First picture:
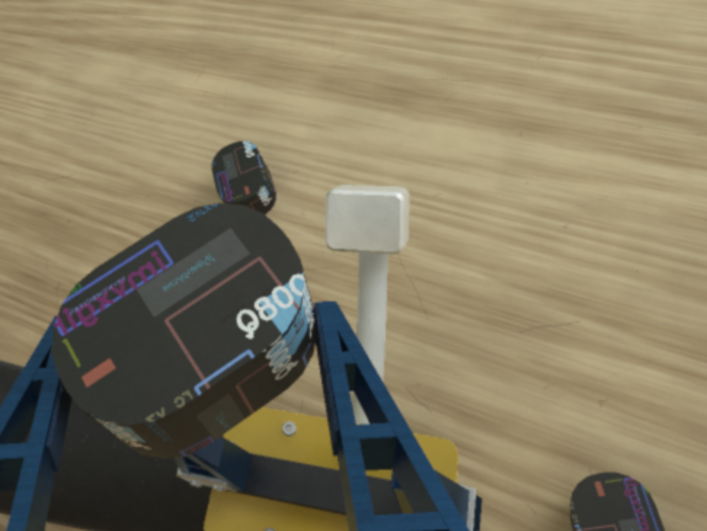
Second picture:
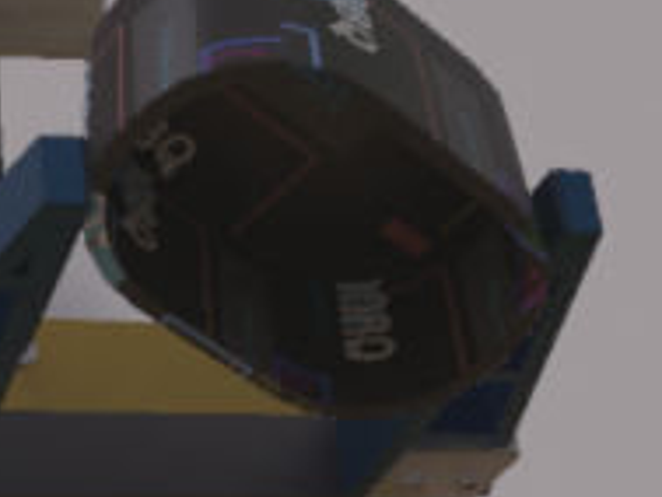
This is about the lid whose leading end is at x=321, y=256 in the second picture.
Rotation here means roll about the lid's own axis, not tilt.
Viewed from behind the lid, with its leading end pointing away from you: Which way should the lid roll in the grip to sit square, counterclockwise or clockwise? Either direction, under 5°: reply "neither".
Clockwise

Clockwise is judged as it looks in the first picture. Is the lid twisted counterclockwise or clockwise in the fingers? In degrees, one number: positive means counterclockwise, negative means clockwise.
30

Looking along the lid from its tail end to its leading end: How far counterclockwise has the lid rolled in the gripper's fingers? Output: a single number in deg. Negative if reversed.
30
